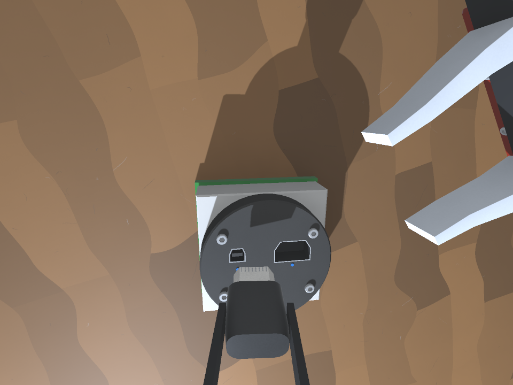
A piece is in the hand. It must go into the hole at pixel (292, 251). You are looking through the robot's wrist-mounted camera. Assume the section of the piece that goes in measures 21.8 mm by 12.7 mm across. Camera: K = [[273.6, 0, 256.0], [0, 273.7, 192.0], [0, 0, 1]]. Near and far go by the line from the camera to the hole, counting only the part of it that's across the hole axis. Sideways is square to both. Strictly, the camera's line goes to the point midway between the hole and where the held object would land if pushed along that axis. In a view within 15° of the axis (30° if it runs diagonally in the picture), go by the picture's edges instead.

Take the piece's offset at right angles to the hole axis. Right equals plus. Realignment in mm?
26 mm

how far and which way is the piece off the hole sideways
26 mm left

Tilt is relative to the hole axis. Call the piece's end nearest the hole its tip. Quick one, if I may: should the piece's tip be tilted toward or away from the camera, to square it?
Away

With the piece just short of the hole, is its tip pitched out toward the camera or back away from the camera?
Out toward the camera

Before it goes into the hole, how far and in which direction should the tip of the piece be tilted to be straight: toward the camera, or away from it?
5° away from the camera

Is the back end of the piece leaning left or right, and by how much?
Left, 8°

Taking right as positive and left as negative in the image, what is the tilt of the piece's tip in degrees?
8°
